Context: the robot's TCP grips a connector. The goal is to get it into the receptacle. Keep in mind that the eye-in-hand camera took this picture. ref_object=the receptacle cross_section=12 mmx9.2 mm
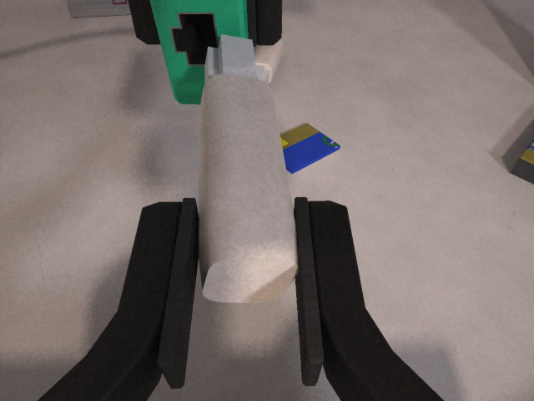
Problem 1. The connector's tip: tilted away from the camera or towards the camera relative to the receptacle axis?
Away

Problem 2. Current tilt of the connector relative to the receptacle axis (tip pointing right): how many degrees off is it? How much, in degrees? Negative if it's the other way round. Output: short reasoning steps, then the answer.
Tip at [231, 60]
50 mm back along its center line: [247, 261]
If it were straight, that would be at [199, 266]
The difference has a component of 45.2 px right
At about 6.91 px/mm, that's 45.2 / 6.91 = 6.5 mm
Its back end leans asin(6.5 / 50) = 7° that way, so its tip points left
Final answer: -7

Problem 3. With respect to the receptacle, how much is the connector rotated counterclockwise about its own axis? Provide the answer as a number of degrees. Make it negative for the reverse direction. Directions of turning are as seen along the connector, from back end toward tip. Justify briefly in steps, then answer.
Across its tip, its midline runs from [211, 57] to [251, 63]
Matched to the receptacle, that would run from [211, 62] to [251, 59]
So it's rolled about 16° clockwise
Final answer: -16
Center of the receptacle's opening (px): [200, 40]
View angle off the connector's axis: 33°
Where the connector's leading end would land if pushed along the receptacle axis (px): [232, 52]
